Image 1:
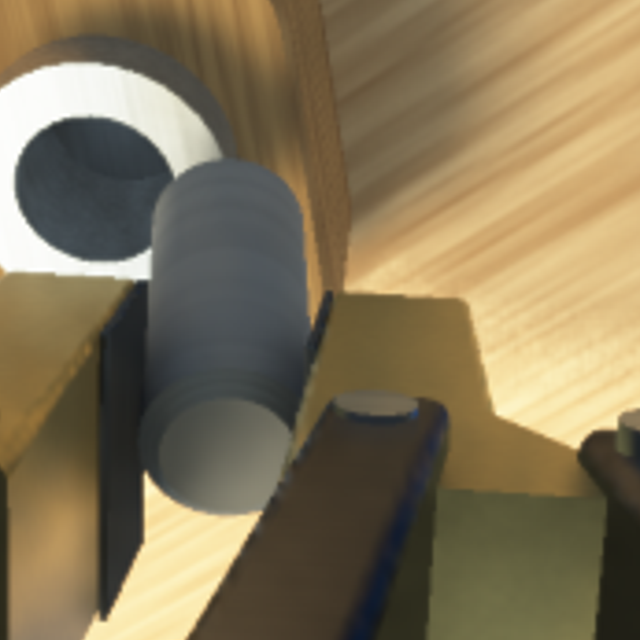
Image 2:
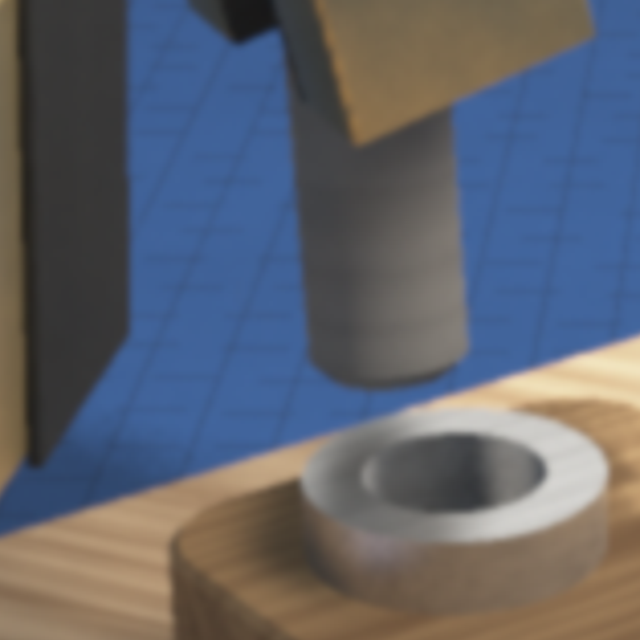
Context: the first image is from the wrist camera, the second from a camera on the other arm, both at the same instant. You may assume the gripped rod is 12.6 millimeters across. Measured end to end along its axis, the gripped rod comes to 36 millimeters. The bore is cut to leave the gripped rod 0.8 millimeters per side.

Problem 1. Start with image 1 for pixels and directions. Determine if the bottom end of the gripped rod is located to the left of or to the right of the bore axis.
right

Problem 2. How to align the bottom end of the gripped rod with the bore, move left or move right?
left

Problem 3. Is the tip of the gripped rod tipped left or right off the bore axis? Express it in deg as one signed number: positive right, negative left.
-5.8

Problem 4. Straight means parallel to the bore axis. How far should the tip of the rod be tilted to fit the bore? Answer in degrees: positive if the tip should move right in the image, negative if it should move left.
+5.8°
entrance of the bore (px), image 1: (95, 190)
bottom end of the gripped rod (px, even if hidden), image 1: (228, 218)
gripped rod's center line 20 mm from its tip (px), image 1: (228, 340)
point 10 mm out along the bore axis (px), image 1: (75, 245)
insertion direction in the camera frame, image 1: [0.05, -0.56, 0.82]
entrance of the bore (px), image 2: (455, 472)
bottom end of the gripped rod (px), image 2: (390, 370)
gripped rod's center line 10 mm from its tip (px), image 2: (381, 250)
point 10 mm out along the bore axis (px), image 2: (452, 353)
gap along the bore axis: 4 mm
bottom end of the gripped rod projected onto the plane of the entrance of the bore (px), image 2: (391, 414)
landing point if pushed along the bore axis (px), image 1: (233, 198)
